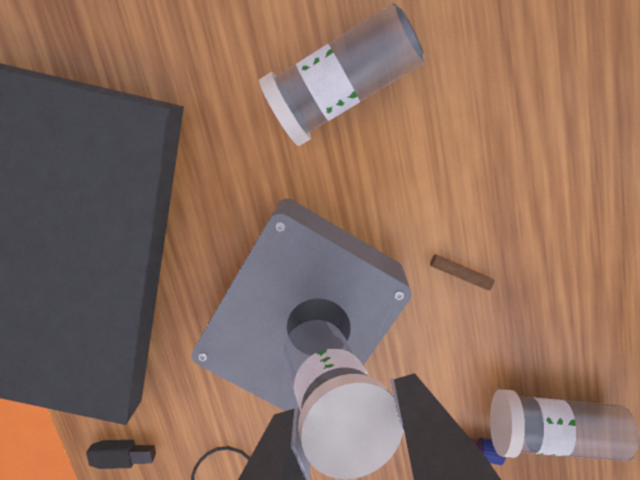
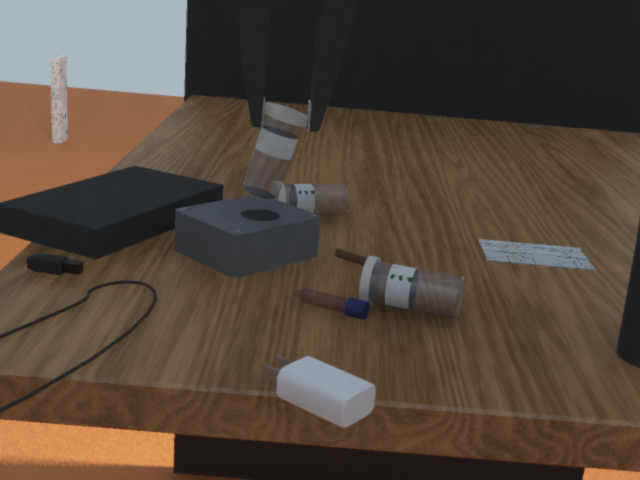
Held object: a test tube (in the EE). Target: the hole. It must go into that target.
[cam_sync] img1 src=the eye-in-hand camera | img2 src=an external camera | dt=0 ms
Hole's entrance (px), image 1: x=318, y=328
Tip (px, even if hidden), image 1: x=314, y=349
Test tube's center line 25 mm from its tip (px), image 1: x=326, y=375
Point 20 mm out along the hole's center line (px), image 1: x=316, y=349
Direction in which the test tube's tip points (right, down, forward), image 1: [-0.20, -0.20, 0.96]
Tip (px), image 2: x=259, y=192
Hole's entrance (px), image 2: x=260, y=215
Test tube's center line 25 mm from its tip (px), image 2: x=270, y=160
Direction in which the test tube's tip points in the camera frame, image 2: [-0.33, 0.90, 0.27]
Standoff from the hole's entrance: 17 mm
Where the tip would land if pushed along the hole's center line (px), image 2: x=258, y=215
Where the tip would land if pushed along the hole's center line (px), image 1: x=316, y=330

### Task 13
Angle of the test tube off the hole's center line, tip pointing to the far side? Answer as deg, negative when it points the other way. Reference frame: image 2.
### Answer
-1

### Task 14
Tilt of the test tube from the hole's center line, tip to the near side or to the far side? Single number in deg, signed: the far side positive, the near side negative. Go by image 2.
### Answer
-1

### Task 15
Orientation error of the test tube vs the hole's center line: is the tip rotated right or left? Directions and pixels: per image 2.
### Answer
Left

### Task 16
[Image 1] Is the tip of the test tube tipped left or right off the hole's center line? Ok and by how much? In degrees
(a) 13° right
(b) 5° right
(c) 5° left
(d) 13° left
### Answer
d

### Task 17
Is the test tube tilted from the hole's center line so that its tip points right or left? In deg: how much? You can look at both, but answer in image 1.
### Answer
13° left

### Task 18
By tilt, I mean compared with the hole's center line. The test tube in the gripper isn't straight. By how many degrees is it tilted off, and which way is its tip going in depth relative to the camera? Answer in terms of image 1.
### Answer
6°, tip away from the camera

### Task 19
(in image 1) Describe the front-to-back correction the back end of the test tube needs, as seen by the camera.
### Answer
Leaning away from the camera
